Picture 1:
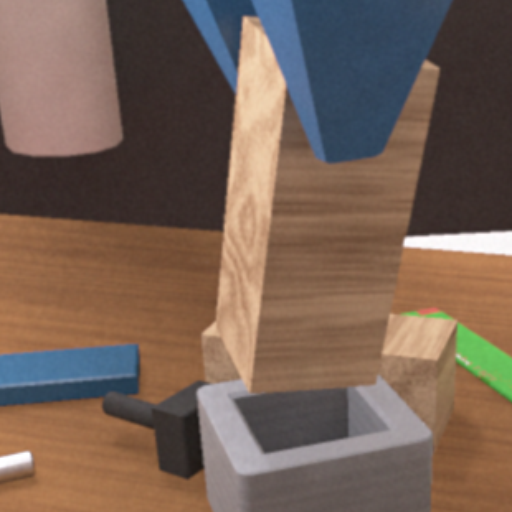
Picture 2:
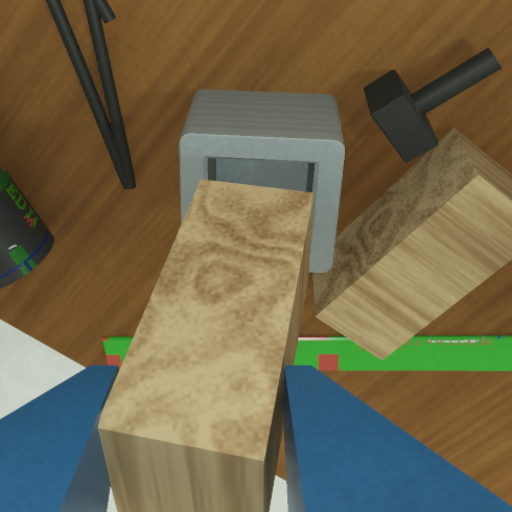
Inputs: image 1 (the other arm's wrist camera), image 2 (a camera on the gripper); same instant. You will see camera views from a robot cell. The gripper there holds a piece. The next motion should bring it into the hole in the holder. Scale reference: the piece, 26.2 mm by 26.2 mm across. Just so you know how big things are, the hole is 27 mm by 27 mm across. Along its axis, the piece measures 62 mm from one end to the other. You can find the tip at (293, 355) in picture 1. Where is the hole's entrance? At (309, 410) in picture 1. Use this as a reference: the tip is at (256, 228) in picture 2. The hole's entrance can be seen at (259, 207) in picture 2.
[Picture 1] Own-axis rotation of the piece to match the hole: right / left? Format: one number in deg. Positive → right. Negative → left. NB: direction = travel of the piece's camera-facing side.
-1

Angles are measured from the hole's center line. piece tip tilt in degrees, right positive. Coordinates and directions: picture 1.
-9

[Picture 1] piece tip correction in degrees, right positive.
9

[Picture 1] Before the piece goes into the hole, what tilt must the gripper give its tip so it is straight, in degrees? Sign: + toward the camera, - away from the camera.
+6°

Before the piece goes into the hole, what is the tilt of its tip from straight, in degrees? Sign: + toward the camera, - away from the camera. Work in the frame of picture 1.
-6°
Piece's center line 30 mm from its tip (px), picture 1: (313, 218)
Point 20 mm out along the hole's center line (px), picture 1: (306, 323)
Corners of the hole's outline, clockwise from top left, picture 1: (232, 394), (347, 374), (392, 427), (265, 451)
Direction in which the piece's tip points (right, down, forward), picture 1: [-0.16, 0.83, 0.54]
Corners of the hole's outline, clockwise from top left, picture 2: (207, 159), (315, 164), (307, 252), (207, 246)
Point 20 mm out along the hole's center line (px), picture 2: (255, 255)
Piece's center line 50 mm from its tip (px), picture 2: (202, 420)
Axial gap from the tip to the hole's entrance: 1.35 cm
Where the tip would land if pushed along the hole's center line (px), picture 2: (258, 197)
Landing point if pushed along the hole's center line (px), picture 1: (296, 413)

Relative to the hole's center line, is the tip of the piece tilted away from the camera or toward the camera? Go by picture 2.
Toward

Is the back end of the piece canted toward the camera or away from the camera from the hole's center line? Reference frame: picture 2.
Away
